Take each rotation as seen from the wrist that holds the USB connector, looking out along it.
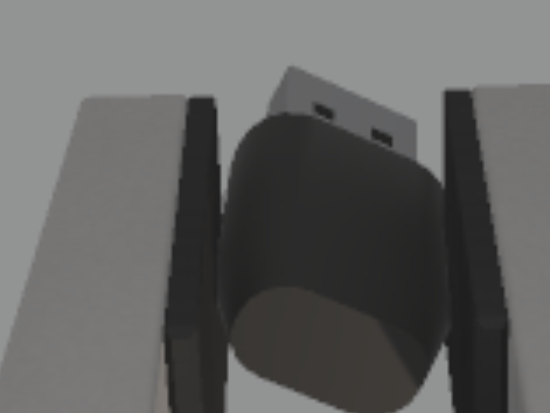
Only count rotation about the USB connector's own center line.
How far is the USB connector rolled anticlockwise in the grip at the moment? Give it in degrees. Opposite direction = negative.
-27.5
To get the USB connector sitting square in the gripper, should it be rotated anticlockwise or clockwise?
anticlockwise
